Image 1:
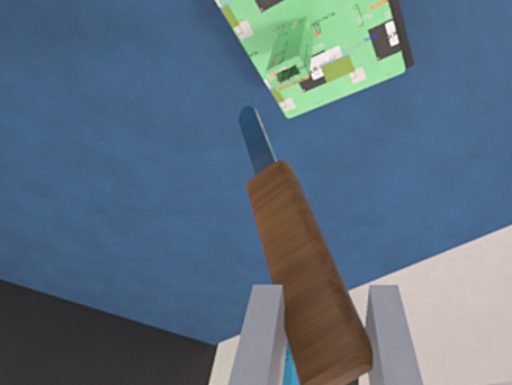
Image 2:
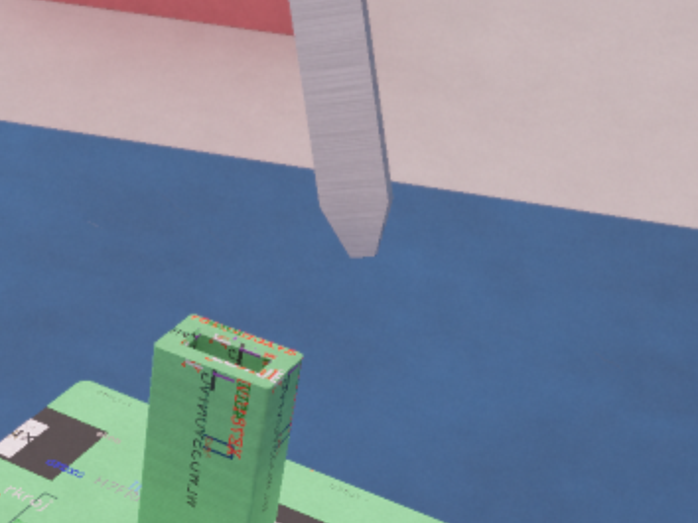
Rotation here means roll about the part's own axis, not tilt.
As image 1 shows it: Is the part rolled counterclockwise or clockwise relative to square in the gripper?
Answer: counterclockwise
